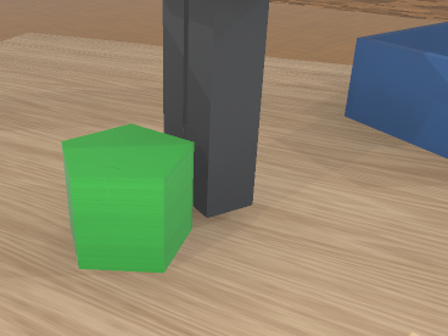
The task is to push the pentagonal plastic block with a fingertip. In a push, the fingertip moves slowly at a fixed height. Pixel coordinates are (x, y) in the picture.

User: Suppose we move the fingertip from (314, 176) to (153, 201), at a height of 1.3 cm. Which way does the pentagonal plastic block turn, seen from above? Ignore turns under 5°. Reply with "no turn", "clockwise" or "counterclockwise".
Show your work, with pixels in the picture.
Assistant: In the picture, it goes mostly left.
The center of mass is at (125, 196). Projected to the push's height, it's at (126, 204).
The push's line passes through the center of mass.
Pushing left, through the center of mass, slides it with almost no turn.
Answer: no turn
